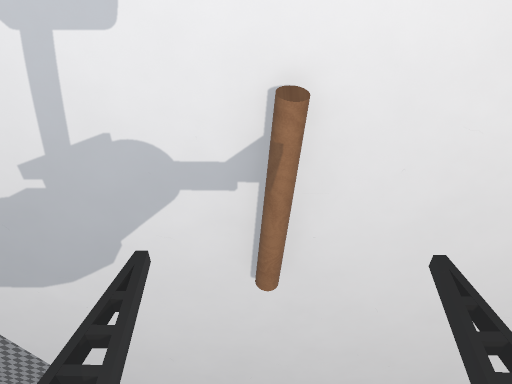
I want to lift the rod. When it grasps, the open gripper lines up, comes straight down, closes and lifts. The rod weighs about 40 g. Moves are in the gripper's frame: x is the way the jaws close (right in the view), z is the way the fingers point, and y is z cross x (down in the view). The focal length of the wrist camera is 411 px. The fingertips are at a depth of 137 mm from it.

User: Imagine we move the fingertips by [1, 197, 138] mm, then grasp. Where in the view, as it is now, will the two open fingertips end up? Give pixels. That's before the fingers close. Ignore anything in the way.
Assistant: [219, 281] and [323, 282]

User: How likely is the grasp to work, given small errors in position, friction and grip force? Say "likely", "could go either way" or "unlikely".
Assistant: likely

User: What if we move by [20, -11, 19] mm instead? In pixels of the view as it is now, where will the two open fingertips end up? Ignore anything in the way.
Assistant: [212, 195] and [480, 199]

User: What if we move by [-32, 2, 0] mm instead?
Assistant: [56, 258] and [334, 262]

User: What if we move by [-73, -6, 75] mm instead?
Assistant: [26, 121] and [227, 123]

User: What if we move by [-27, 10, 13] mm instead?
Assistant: [91, 245] and [341, 249]

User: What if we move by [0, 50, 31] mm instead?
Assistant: [181, 274] and [380, 277]

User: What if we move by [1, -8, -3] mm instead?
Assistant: [148, 246] and [445, 250]

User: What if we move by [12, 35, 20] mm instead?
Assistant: [201, 274] and [422, 278]

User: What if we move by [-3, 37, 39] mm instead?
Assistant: [174, 243] and [376, 246]
